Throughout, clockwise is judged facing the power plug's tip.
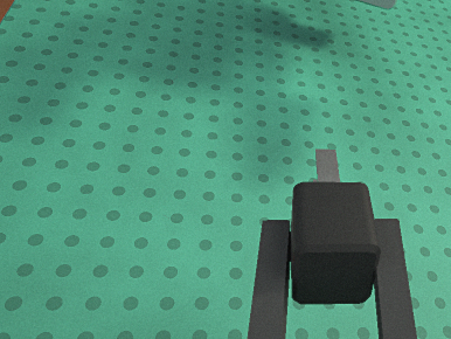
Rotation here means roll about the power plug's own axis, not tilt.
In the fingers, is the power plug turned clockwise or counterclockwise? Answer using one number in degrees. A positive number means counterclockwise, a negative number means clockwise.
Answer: +5.4
